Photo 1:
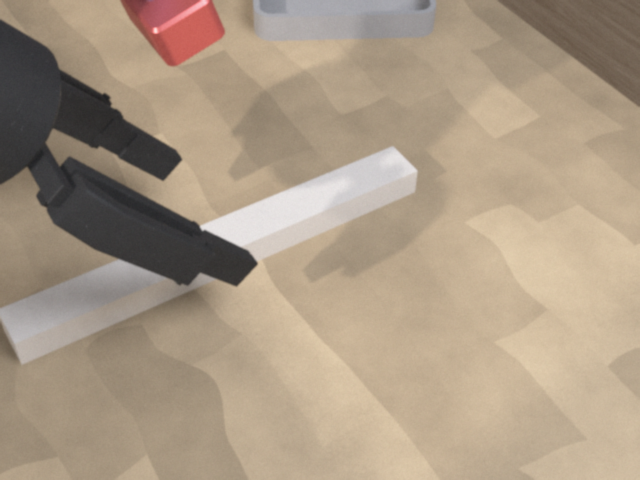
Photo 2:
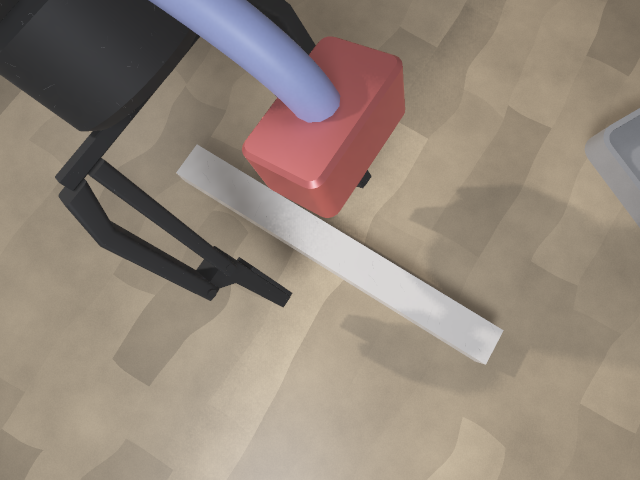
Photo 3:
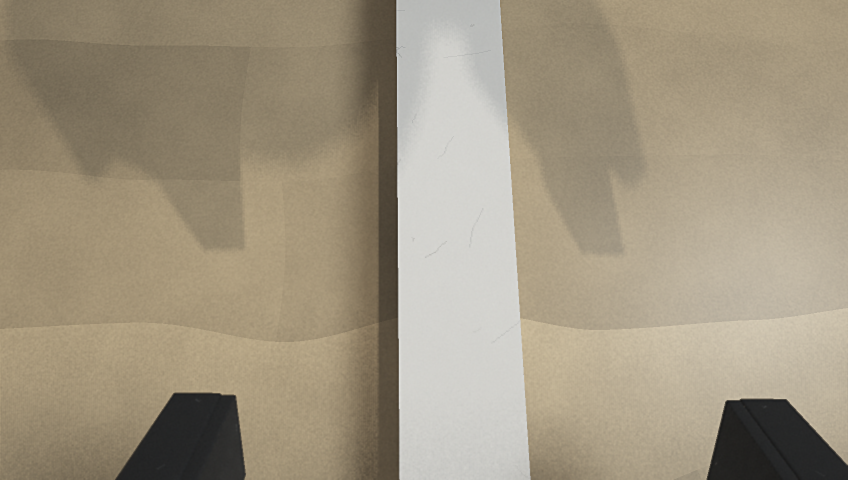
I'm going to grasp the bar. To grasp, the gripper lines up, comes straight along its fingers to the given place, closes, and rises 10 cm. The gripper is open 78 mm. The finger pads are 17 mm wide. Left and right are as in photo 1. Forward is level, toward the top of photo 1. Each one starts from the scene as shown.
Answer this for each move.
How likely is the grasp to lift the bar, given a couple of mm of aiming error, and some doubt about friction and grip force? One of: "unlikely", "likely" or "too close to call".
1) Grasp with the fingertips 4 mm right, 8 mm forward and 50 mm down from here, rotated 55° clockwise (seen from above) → unlikely
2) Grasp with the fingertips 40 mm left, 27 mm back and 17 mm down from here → unlikely
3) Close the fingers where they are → unlikely
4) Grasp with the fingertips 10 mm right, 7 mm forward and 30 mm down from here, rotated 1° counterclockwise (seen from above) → likely
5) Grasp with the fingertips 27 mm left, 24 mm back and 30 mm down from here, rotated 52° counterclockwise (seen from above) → unlikely
